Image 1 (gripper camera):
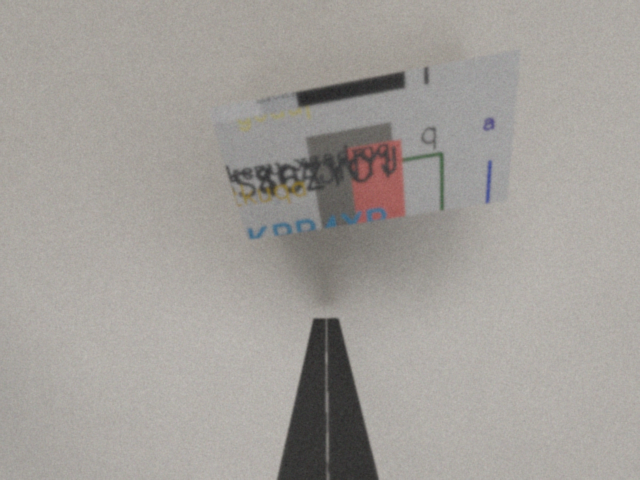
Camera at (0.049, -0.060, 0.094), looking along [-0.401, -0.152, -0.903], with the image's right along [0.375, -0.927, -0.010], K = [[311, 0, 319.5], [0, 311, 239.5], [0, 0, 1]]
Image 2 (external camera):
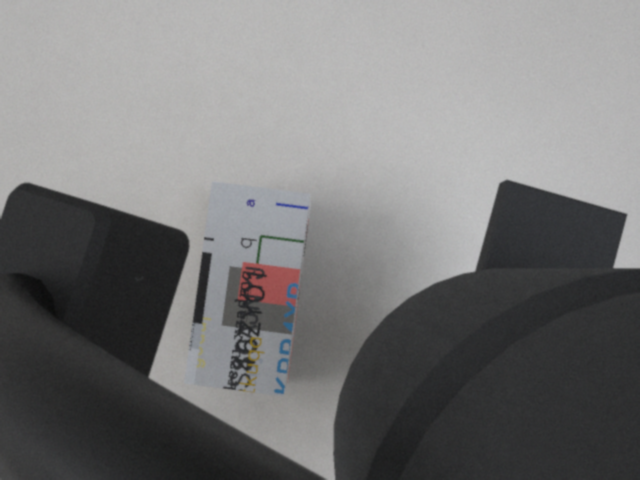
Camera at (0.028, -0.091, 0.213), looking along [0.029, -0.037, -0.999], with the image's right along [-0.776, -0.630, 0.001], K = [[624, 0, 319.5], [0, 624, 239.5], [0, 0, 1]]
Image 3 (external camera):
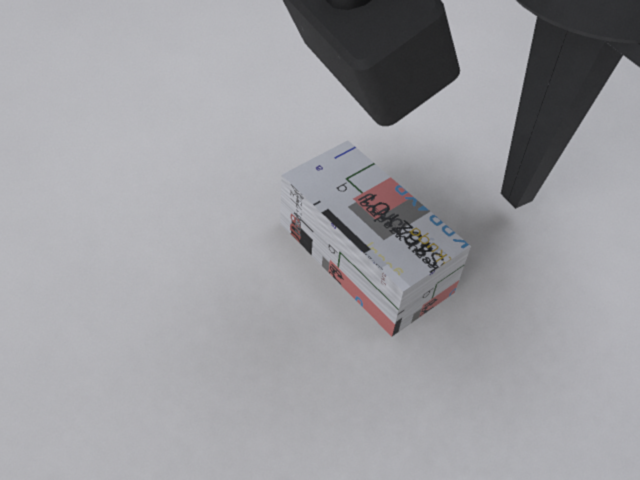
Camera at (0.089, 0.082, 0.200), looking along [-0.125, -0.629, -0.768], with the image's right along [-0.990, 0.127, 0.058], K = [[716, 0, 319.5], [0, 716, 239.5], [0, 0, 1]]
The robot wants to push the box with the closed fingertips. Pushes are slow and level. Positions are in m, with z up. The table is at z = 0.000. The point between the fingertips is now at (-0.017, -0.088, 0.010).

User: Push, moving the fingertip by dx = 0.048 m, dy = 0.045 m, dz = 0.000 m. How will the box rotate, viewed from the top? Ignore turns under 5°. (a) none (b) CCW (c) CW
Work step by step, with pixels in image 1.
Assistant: The push goes from (326, 325) to (236, 141).
In image 1, it goes mostly up.
The center of mass is at (359, 147).
The push's line passes left of the center of mass.
Pushing up, left of the center of mass, turns it clockwise.
Answer: c
